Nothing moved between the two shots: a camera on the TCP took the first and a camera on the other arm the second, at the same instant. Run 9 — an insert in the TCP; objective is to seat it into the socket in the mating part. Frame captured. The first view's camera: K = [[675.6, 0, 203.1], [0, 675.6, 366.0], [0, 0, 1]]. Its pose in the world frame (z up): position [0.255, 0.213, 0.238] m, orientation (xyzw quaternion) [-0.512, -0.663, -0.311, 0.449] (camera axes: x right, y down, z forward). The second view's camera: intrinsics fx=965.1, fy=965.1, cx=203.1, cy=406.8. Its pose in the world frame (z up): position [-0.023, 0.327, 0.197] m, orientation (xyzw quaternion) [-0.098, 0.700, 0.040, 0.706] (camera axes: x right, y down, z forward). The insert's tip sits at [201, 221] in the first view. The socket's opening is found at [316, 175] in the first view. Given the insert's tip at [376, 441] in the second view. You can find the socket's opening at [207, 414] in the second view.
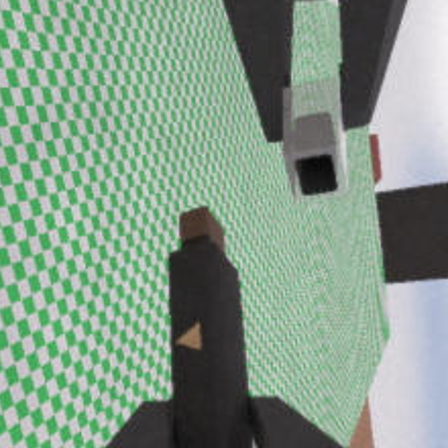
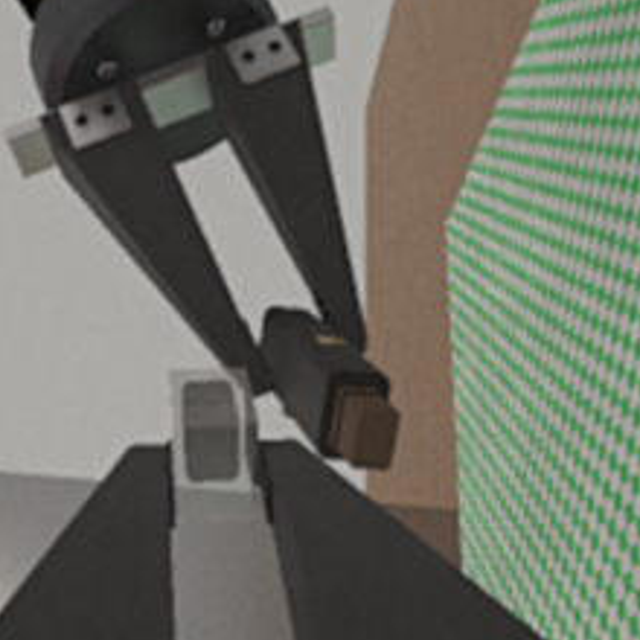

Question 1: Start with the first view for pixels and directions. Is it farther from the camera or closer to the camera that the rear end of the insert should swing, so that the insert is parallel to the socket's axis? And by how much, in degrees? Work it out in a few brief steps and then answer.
Tip at [201, 221]
50 mm back along its center line: [211, 383]
If it were straight, that would be at [187, 380]
The difference has a component of 4.0 px farther from the camera
At about 1.83 px/mm, that's 4.0 / 1.83 = 2.2 mm
Its rear end leans asin(2.2 / 50) = 3° that way, so its tip points closer to the camera
Final answer: Closer, 3°

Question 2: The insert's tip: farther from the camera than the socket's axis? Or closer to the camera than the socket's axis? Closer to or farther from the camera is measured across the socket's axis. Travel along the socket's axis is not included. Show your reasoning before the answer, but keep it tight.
The first view: tip at [201, 221], socket at [316, 175]
The second view: tip at [376, 441], socket at [207, 414]
Let g be the gap along the axis, d the offset away from the first view's camera, and s the offset to the right in the first view
s ≈ -30.3 mm
In the first view it looks 10.6 mm out along the axis: 0.72 g + 0.69 d + 0.08 s = 10.6
In the second view it looks -10.2 mm out along the axis: 0.39 g - 0.91 d - 0.12 s = -10.2
Solving: g = 2.5 mm, d = 16.3 mm
Final answer: Farther

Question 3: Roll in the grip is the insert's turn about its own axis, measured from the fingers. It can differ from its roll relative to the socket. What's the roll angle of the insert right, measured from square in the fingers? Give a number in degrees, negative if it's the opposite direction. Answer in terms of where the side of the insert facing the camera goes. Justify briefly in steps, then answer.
Across its tip, its midline runs from [188, 226] to [215, 217]
Square in the fingers, that would run from [186, 222] to [216, 221]
So it's rolled about 27° left
Final answer: -27

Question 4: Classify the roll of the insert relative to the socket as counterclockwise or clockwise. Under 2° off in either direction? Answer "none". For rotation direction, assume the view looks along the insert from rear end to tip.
Counterclockwise

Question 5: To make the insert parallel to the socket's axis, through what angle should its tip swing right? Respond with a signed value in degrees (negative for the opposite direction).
+6

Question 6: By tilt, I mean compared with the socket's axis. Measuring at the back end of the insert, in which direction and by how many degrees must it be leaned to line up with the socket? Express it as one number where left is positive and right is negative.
+6°
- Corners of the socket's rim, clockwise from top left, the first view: [293, 159], [331, 153], [338, 191], [302, 196]
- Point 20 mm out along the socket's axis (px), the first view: [317, 236]
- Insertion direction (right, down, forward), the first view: [0.07, -0.88, 0.47]
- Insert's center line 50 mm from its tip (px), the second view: [311, 371]
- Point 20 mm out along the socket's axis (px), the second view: [201, 377]
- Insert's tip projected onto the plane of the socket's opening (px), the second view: [379, 446]
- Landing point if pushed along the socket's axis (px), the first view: [202, 215]
